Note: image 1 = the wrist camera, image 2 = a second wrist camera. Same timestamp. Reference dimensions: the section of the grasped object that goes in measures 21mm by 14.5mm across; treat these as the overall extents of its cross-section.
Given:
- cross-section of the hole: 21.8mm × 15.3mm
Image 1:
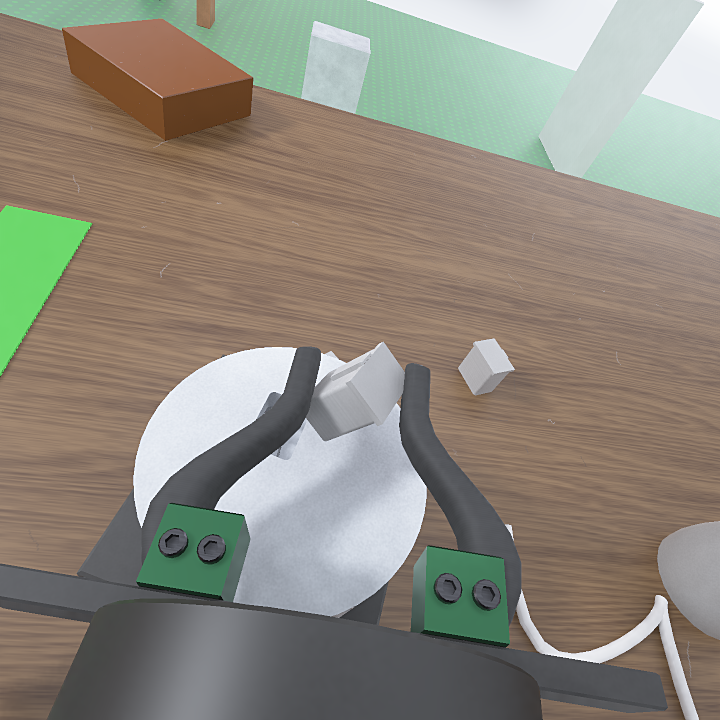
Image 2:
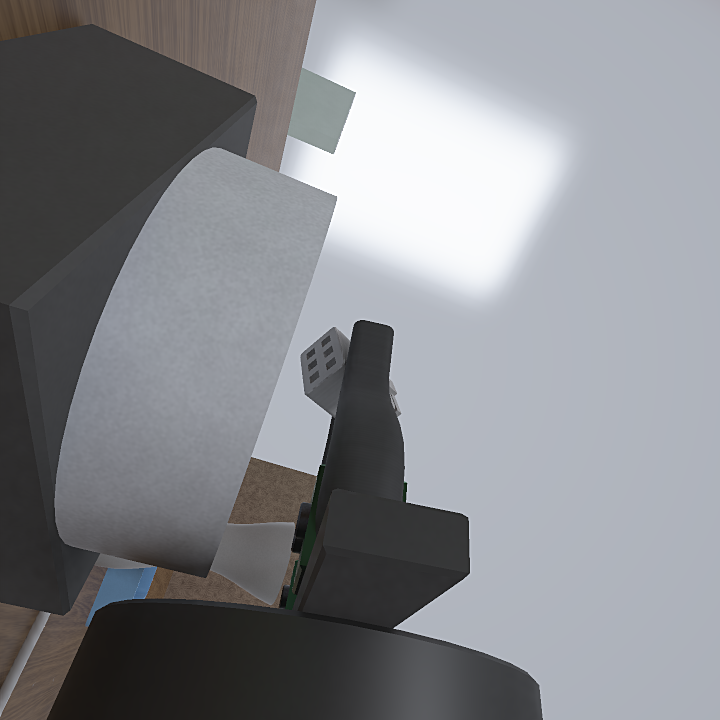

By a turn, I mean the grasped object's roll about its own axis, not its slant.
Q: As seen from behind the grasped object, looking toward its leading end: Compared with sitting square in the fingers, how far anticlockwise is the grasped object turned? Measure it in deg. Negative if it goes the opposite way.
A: -26
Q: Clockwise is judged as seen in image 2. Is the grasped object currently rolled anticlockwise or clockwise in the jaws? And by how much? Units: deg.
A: Anticlockwise, 26°
